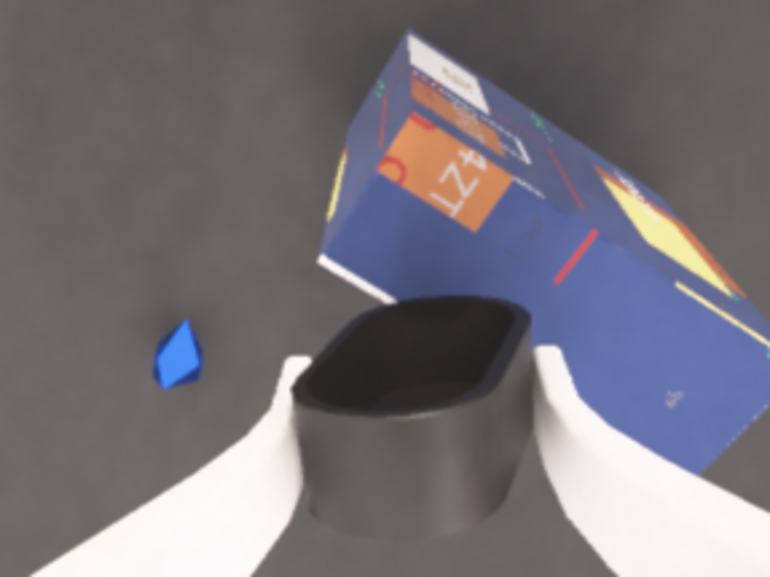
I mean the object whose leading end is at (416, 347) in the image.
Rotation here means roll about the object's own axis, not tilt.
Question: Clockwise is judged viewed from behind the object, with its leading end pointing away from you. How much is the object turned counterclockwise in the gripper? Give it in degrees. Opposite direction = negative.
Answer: 16
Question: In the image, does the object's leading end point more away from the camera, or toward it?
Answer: toward
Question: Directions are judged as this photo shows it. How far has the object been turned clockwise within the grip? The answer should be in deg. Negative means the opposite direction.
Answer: 16
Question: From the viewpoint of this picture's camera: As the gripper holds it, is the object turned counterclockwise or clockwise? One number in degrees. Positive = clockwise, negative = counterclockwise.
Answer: 16
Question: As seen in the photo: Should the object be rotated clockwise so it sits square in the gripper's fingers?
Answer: no
